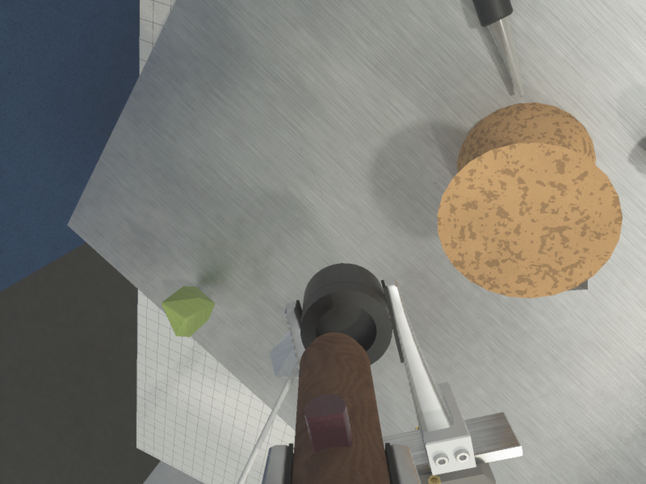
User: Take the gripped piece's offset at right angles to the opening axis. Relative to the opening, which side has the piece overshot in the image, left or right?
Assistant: Left
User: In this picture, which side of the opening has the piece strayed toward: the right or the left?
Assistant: It has strayed toward the left.
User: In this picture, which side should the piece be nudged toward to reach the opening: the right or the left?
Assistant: It should be nudged toward the right.
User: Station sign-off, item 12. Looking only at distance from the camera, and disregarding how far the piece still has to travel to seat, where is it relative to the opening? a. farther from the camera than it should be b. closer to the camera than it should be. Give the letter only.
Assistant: a
